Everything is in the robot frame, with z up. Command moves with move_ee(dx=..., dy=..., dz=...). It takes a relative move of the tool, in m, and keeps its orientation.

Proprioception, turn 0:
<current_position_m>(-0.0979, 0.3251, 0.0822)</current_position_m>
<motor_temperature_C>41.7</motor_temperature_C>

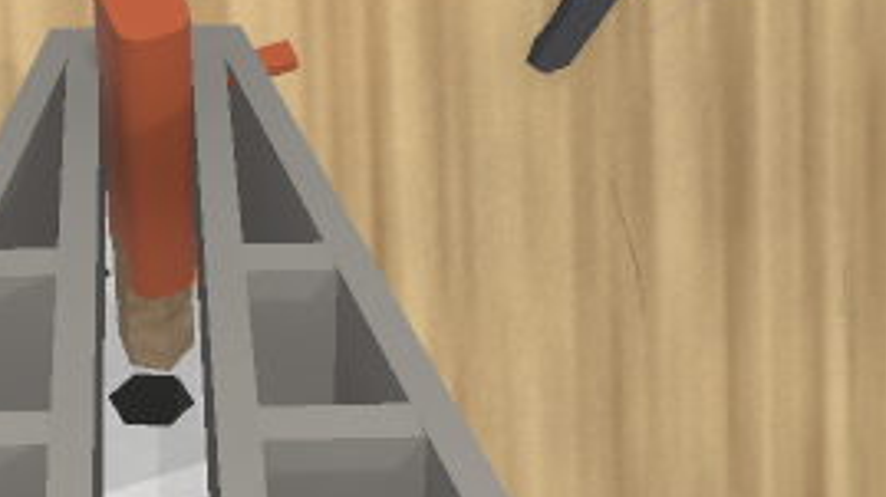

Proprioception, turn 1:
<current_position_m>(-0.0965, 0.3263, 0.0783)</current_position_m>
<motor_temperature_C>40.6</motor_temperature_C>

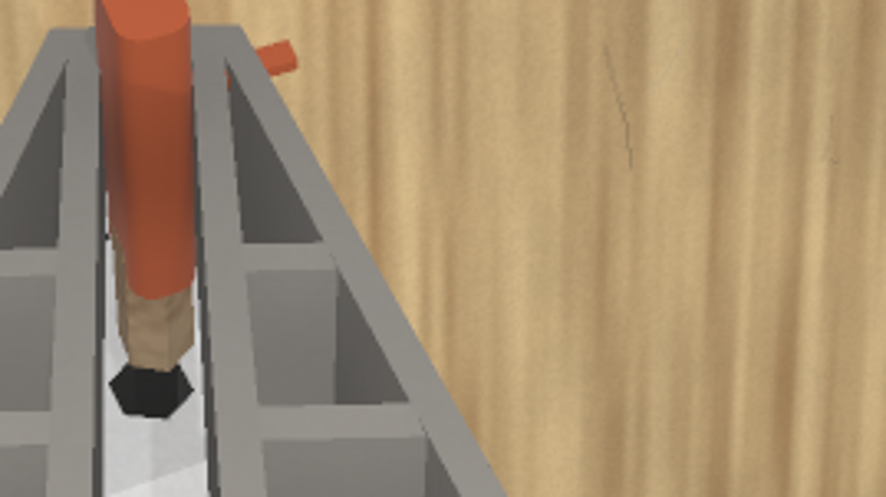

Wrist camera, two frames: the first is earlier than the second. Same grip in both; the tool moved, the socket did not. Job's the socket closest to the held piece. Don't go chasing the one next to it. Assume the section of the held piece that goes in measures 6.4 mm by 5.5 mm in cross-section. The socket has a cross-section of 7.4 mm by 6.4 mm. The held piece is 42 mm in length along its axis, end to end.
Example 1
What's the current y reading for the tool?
0.3263 m
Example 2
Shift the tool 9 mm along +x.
move_ee(dx=0.0090, dy=0.0000, dz=0.0000)
